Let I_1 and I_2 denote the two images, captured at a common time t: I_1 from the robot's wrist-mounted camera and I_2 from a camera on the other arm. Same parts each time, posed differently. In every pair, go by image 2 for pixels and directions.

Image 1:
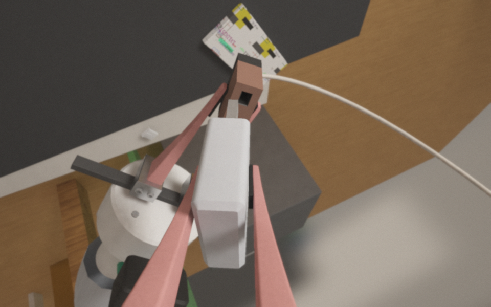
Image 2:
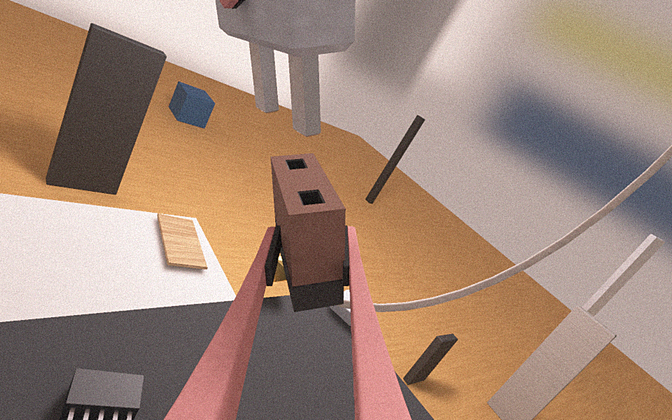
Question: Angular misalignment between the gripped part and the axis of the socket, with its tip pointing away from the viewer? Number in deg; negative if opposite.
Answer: 2

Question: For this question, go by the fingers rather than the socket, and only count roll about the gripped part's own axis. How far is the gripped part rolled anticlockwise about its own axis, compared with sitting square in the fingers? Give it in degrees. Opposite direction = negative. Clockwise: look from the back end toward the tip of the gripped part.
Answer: 0
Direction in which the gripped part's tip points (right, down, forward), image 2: [0.01, 0.86, 0.51]

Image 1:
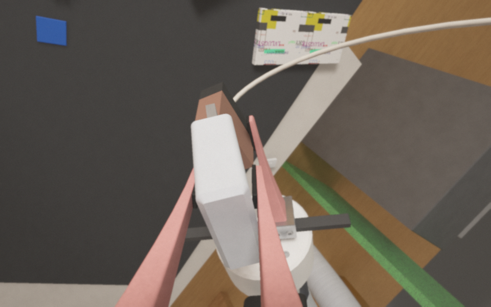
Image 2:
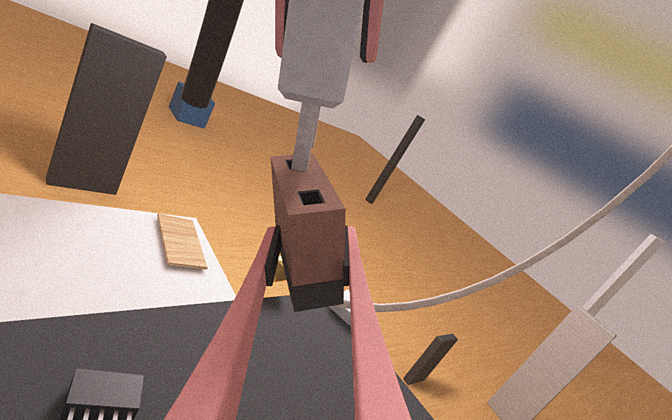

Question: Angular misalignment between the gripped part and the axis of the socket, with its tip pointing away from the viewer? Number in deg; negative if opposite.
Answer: -1

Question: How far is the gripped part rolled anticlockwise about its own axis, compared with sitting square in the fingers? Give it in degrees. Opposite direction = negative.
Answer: 10
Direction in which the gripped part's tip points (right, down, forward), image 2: [-0.20, 0.88, 0.43]
